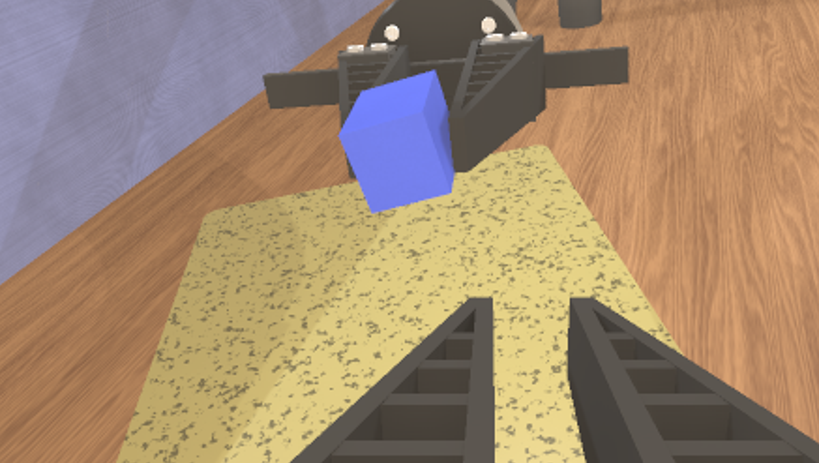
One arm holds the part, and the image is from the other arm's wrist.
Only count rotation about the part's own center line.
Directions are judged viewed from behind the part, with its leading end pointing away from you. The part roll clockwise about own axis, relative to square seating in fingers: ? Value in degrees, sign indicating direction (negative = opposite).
+11
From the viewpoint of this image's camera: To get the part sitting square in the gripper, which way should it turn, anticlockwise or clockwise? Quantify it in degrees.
clockwise, 11°
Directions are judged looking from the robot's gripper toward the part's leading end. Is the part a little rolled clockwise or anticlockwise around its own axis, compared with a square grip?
clockwise
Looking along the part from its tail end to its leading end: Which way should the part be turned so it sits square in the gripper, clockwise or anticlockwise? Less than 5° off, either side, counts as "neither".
anticlockwise
